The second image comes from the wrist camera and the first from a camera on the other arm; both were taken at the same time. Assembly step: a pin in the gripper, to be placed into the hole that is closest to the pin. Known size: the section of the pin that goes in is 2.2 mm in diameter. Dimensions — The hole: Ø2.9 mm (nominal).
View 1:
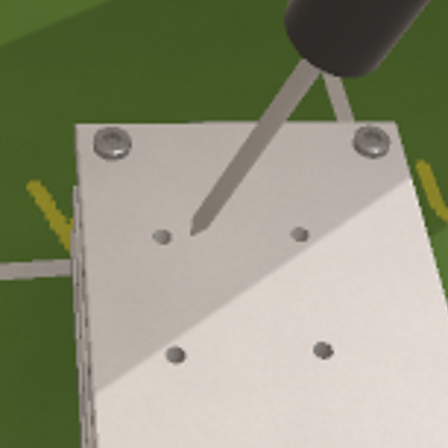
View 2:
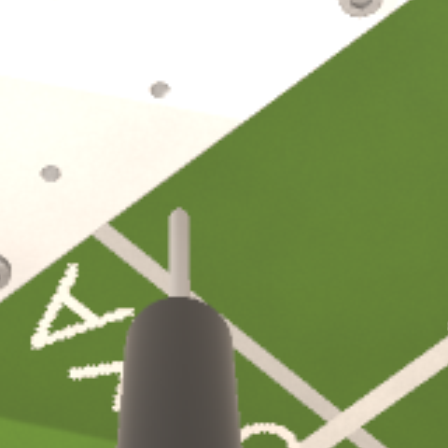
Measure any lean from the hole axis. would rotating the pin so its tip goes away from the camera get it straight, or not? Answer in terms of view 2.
no
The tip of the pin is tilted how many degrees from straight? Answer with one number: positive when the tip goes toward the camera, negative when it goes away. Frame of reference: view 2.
-17°
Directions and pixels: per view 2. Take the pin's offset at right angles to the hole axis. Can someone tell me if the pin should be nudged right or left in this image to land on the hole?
It should be nudged left.
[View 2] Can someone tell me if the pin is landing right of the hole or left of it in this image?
It's landing right of it.
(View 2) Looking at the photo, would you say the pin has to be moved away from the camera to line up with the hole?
Yes
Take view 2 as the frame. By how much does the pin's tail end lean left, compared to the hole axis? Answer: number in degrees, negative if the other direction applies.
0
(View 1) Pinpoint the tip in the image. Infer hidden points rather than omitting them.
(191, 234)
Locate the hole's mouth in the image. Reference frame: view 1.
(175, 355)
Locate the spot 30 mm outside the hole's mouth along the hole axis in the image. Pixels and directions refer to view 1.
(197, 215)
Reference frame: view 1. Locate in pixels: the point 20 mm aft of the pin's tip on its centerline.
(253, 147)
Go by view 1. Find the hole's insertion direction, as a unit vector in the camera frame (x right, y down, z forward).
[-0.11, 0.64, 0.76]
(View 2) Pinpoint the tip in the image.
(179, 208)
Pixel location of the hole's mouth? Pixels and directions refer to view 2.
(160, 90)
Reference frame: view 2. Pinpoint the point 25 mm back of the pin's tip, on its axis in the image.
(179, 285)
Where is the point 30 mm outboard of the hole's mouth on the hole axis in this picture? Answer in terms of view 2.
(157, 218)
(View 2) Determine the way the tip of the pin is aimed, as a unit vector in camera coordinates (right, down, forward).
[0.00, -0.19, 0.98]
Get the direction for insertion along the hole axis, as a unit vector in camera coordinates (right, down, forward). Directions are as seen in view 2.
[0.00, -0.46, 0.89]
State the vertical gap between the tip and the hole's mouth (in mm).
29.5
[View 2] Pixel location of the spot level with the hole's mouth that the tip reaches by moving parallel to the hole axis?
(179, 83)
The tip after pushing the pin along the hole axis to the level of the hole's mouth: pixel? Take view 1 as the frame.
(170, 371)
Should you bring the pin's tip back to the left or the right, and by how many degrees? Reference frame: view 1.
The right, 15°
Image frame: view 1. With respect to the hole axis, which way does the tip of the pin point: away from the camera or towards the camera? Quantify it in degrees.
8° away
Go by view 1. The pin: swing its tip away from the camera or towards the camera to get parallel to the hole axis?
towards
